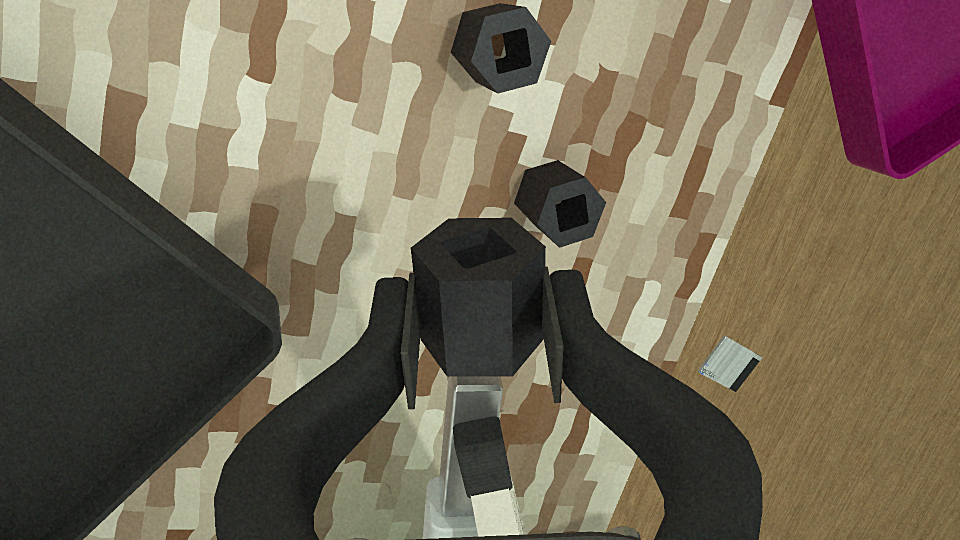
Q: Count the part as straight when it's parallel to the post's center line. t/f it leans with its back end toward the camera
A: true
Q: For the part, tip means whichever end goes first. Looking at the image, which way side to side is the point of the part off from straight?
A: Right
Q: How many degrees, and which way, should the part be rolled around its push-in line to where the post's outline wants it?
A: 21.2° clockwise.
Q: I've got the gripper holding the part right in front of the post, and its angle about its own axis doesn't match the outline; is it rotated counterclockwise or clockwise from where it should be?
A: It's rotated 21.2° counterclockwise from where it should be.
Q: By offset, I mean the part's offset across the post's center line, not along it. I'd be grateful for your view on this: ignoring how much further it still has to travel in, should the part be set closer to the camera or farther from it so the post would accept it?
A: farther
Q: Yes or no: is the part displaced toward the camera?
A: Yes
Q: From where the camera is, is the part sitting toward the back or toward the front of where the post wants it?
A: front
